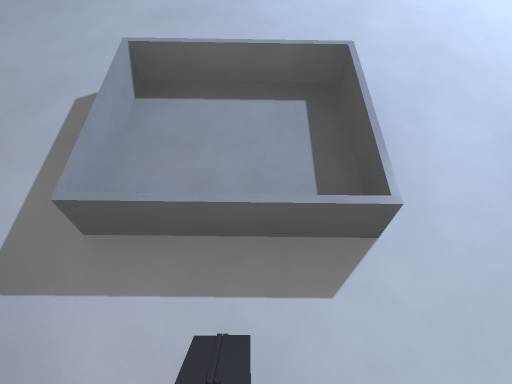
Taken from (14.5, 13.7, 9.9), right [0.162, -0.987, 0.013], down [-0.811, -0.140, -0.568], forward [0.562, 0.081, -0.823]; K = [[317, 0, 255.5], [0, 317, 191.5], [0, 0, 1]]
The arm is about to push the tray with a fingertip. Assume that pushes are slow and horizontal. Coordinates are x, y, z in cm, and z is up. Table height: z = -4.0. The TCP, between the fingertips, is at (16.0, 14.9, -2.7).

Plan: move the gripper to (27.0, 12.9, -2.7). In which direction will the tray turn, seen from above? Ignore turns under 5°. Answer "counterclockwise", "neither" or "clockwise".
counterclockwise

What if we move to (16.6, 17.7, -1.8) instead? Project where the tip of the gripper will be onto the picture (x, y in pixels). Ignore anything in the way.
(147, 315)

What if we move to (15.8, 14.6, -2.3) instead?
(230, 359)
